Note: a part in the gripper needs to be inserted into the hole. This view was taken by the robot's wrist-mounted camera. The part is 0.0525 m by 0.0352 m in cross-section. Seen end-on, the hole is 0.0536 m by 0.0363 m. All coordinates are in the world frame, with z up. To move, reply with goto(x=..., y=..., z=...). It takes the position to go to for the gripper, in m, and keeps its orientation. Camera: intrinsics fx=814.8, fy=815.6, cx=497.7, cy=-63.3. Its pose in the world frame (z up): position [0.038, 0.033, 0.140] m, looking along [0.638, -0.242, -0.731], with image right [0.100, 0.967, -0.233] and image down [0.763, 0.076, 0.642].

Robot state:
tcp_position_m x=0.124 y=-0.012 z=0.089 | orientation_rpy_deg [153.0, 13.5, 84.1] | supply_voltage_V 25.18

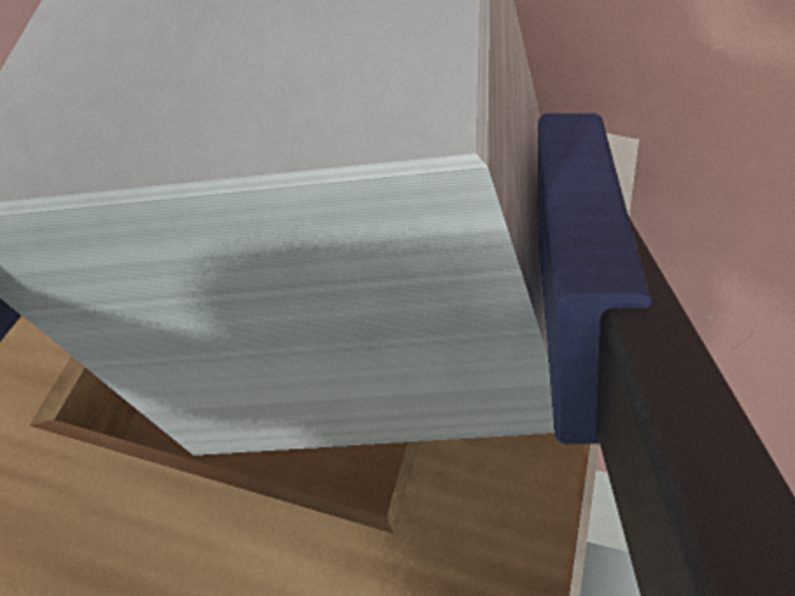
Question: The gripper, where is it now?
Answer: x=0.124 y=-0.012 z=0.089
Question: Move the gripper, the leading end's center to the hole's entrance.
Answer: goto(x=0.133, y=-0.034, z=0.093)
